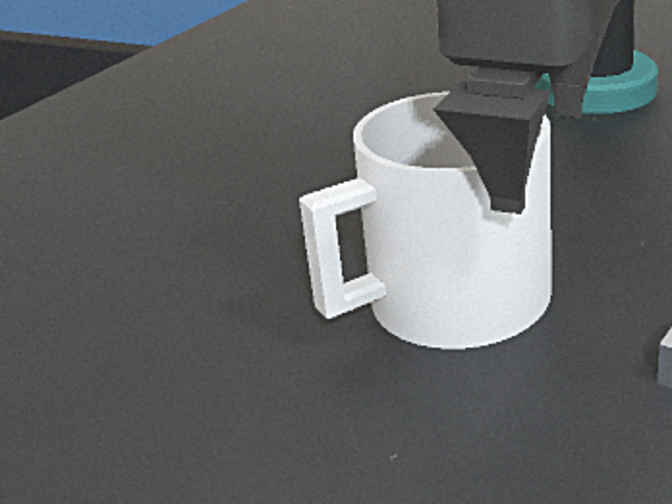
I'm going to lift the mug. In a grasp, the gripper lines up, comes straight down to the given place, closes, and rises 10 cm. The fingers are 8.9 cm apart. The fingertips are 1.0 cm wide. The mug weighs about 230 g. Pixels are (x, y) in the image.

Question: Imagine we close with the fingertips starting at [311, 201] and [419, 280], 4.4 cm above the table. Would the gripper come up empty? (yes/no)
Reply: no
